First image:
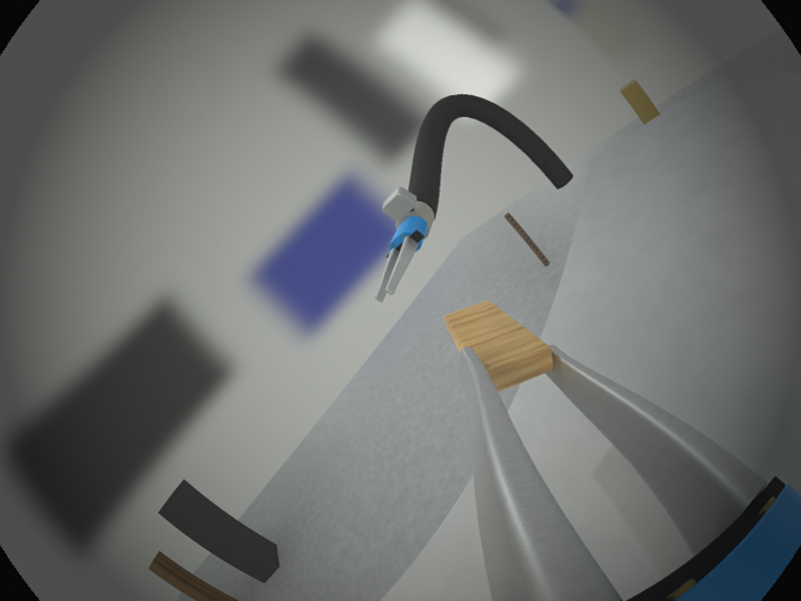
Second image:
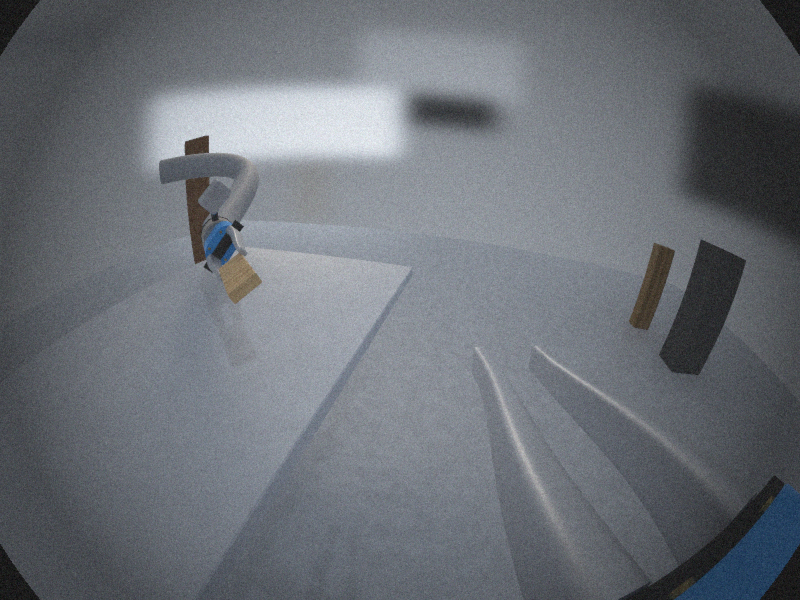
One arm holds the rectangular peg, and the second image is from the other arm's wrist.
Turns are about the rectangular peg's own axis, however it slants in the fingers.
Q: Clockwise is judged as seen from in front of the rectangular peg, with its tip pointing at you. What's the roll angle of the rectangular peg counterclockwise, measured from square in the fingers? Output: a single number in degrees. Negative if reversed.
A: -19
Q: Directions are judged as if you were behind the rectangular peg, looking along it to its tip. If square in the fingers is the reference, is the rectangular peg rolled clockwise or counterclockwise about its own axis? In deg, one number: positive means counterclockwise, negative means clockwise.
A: 19
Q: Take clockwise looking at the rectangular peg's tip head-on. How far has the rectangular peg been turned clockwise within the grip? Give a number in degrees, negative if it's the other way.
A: 19
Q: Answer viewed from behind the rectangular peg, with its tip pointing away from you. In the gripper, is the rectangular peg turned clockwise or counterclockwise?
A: Counterclockwise
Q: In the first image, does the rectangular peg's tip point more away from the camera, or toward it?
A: Away
